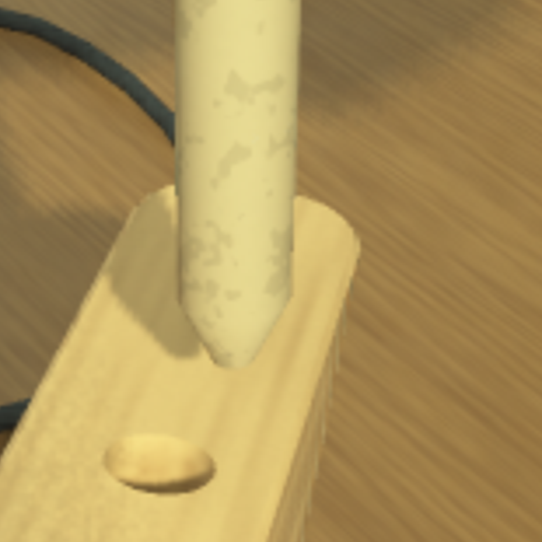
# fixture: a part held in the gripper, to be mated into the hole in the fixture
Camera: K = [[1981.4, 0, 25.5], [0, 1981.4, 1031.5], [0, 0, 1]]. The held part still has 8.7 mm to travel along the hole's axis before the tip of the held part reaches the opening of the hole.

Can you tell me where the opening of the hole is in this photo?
[159, 464]

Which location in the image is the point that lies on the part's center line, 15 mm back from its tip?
[235, 169]

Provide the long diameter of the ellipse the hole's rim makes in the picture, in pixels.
113

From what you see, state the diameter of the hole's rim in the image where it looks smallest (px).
59

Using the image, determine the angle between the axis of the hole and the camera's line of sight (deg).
60.1

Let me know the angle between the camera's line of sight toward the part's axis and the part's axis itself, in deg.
62.2

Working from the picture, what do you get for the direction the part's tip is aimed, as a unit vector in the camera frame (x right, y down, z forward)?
[0.06, 0.69, 0.72]

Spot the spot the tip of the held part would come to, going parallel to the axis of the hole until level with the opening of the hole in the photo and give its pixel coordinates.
[218, 457]

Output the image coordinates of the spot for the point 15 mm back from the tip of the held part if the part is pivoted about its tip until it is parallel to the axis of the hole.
[262, 169]

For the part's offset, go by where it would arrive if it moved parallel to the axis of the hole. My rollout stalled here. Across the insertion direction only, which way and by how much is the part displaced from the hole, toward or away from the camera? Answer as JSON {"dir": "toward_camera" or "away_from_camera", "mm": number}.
{"dir": "away_from_camera", "mm": 2.3}

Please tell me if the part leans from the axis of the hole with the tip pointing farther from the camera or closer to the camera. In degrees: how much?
1.0° farther

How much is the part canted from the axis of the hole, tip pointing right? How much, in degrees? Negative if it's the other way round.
7.5
